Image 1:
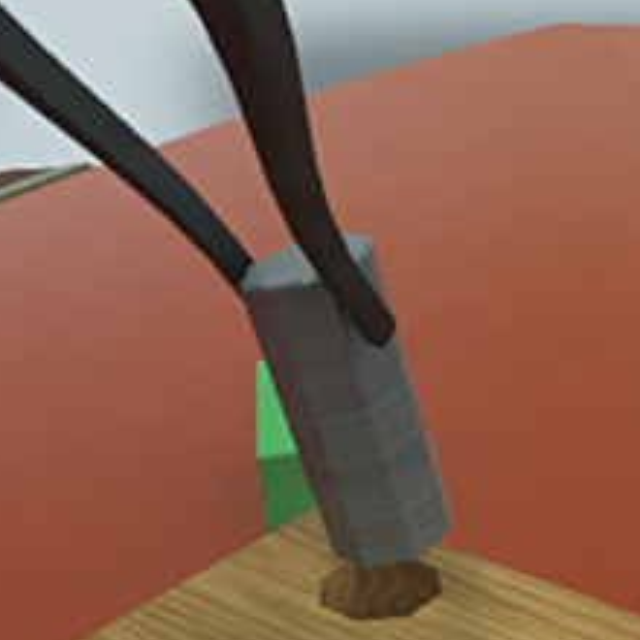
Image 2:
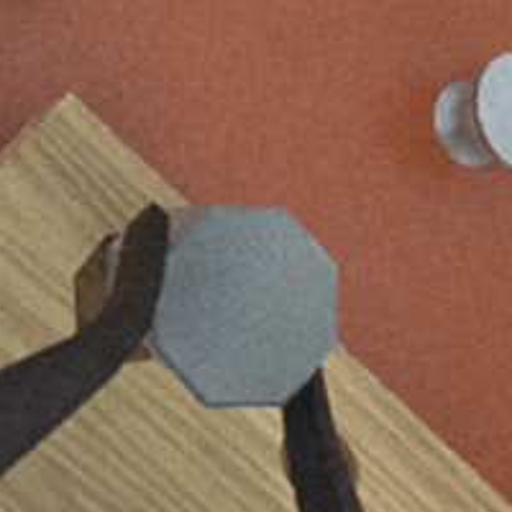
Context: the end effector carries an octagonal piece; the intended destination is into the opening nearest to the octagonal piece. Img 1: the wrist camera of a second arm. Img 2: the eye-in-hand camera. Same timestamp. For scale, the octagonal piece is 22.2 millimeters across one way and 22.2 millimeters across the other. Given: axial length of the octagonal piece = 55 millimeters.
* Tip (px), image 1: [394, 533]
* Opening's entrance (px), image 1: [379, 586]
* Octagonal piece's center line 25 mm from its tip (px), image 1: [356, 416]
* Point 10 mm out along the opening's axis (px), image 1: [375, 539]
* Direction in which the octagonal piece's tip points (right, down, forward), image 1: [0.26, 0.82, 0.50]
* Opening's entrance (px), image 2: [135, 295]
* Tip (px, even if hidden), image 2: [170, 274]
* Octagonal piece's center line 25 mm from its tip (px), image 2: [197, 285]
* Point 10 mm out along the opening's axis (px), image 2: [153, 297]
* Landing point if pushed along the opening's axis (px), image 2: [152, 274]
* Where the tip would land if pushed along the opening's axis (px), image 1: [398, 575]
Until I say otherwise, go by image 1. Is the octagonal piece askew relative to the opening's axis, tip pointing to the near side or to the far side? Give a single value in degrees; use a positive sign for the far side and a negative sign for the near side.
2
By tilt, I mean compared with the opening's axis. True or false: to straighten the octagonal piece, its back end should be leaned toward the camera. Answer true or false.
false
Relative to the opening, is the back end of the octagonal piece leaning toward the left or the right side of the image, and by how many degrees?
Toward the left side, 12 degrees
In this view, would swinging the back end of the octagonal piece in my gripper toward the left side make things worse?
Yes
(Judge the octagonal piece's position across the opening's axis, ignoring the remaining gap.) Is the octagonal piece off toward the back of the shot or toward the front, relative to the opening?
Toward the back
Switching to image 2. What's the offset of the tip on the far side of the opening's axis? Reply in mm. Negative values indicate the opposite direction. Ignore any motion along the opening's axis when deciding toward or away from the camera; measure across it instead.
3.1
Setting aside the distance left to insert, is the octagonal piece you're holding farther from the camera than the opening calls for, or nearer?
Farther
